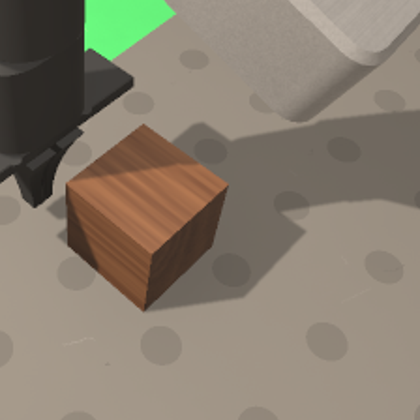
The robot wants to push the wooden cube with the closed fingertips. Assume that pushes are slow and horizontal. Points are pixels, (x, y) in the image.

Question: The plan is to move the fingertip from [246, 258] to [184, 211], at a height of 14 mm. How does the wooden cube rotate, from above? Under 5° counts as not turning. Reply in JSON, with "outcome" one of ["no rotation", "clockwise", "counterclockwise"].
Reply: {"outcome": "counterclockwise"}
